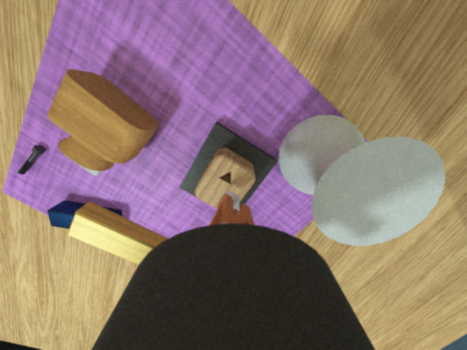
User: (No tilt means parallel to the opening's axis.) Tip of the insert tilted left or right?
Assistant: Left
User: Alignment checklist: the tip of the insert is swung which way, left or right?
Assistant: left
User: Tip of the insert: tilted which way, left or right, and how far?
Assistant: 13° to the left
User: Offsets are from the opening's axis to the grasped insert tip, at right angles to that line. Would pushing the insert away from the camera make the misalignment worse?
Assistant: Yes
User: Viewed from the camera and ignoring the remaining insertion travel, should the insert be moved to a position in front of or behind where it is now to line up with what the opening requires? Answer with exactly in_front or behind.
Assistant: in_front
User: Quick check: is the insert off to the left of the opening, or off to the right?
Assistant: It's off to the right.
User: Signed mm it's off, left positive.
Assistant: -1.5 mm
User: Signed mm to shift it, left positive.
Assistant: 1.5 mm
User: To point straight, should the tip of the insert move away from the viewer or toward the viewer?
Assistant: toward
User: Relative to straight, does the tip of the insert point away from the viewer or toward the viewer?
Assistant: away
